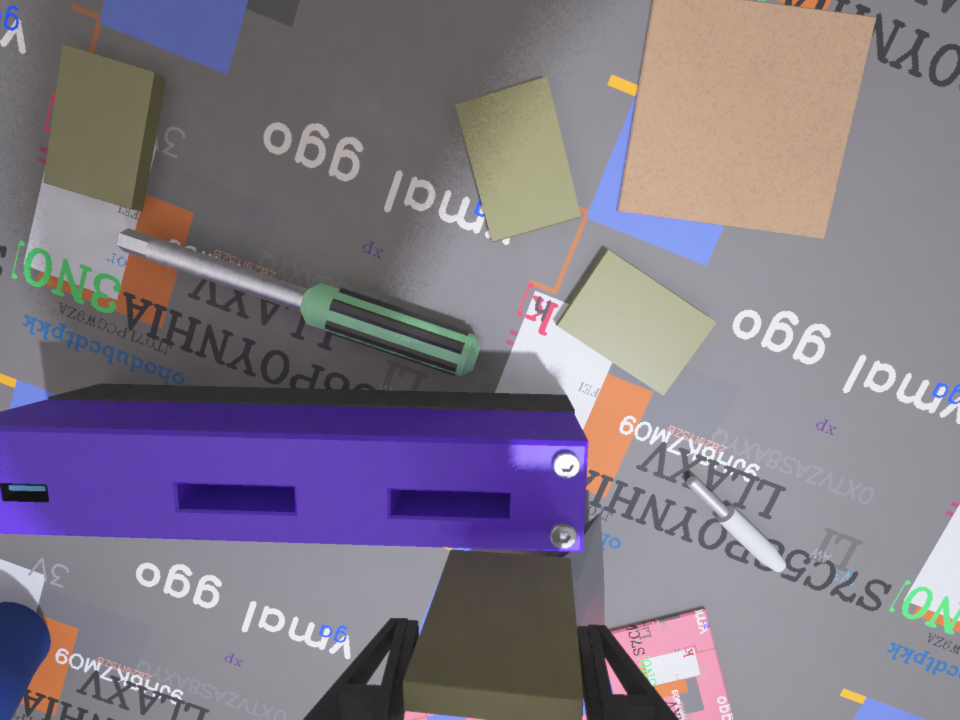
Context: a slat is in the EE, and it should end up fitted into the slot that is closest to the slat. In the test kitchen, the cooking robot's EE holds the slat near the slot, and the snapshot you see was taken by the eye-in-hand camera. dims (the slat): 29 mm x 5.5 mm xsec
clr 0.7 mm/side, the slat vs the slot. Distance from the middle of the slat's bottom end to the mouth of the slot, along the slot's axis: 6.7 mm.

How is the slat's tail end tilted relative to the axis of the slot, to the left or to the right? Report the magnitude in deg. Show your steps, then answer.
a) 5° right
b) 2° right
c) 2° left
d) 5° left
Leading end at (509, 563)
30 mm back along its center line: (498, 650)
If it were straight, that would be at (510, 653)
The difference has a component of 12.8 px to the left
At about 5.41 px/mm, that's 12.8 / 5.41 = 2.4 mm
Its tail end leans asin(2.4 / 30) = 5° that way, so its leading end points to the right
Answer: d
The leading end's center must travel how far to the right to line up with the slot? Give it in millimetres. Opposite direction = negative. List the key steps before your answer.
Leading end at (509, 563), slot at (449, 505)
Gap along the axis ≈ 6.7 mm
Pushed straight in, it lands at (509, 549)
Its miss has a component of 63.6 px to the right
Scale that way ≈ 3.93 px/mm
Offset = 63.6 / 3.93 = 16.2 mm
Answer: -16.2
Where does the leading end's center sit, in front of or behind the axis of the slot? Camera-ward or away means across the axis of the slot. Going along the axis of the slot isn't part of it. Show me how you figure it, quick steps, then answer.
Leading end at (509, 563), slot at (449, 505)
Gap along the axis ≈ 6.7 mm
Pushed straight in, it lands at (509, 549)
Its miss has a component of 37.5 px away from the viewer
Scale that way ≈ 3.67 px/mm
Offset = 37.5 / 3.67 = 10.2 mm
Answer: behind
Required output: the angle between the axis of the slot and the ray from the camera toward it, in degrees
26°
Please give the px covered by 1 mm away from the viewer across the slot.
3.7
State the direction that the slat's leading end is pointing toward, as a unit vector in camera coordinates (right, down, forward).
[0.11, -0.14, 0.98]
